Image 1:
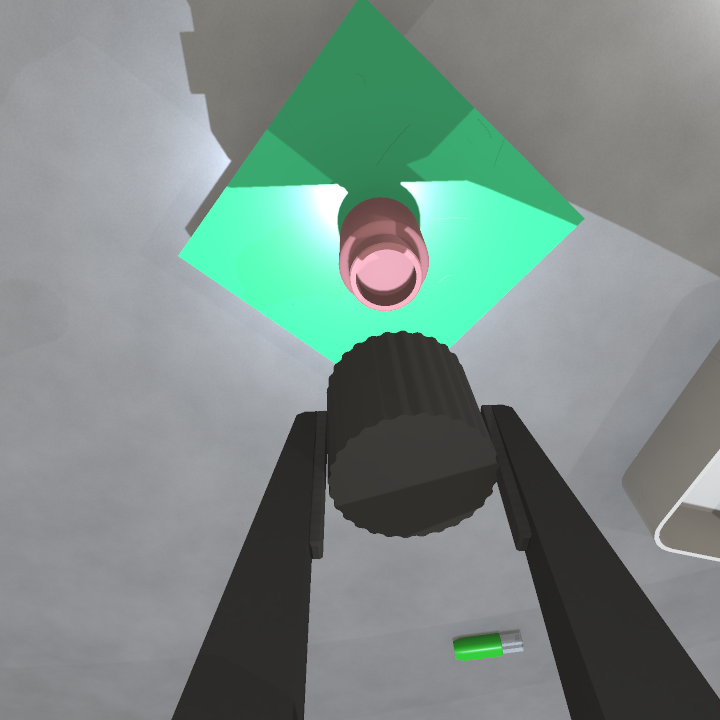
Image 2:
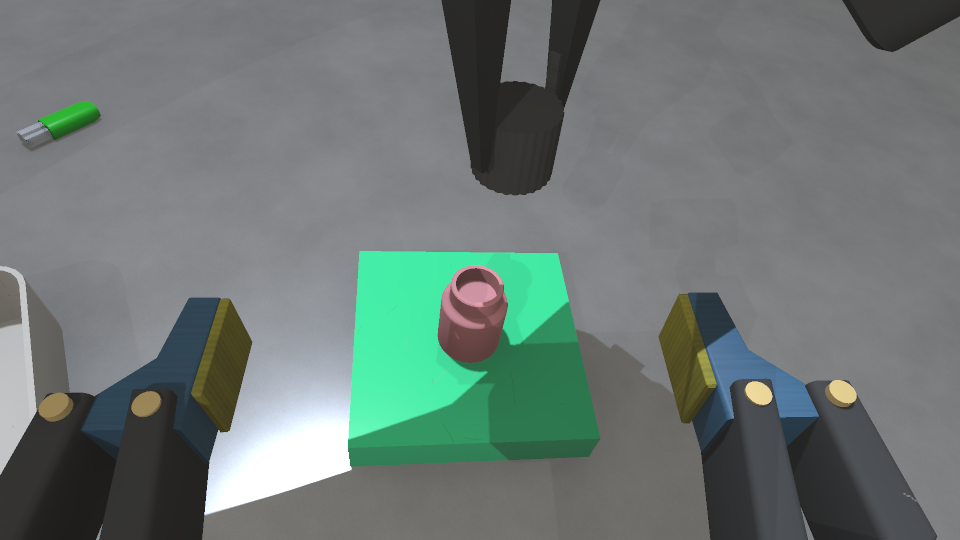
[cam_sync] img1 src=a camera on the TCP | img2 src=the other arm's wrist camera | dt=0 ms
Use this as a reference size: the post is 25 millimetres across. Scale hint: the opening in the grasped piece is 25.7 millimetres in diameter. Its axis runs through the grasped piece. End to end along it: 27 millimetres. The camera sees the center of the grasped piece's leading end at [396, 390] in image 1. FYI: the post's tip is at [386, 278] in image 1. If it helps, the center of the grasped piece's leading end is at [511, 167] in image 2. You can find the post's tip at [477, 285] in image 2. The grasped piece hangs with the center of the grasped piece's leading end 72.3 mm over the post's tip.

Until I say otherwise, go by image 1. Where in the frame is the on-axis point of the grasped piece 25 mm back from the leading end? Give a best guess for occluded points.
[412, 474]
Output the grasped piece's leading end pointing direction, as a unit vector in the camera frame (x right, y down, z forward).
[-0.07, -0.53, 0.85]
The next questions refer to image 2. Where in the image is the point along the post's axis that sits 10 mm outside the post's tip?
[480, 271]
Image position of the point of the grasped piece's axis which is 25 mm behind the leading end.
[519, 110]
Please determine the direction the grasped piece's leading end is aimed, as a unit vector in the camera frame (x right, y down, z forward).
[-0.07, 0.64, 0.77]
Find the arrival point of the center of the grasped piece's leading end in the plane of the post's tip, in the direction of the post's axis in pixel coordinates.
[487, 287]
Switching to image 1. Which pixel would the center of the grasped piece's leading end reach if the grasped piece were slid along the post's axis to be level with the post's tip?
[380, 267]
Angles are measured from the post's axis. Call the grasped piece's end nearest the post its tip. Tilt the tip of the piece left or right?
Right
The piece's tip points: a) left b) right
a
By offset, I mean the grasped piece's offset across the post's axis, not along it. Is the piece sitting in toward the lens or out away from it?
in
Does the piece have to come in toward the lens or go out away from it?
out
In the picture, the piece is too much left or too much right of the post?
Too much left
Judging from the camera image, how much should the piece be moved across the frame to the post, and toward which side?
1.5 mm toward the right
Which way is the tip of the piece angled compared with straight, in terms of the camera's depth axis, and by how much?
Toward the camera, 2°
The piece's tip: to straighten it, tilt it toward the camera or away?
Away, by 2°.
